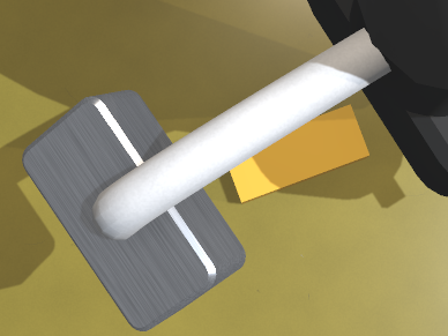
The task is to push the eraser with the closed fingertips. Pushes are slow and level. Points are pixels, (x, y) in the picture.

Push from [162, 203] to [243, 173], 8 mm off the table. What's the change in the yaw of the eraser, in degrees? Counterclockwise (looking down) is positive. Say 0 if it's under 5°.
0
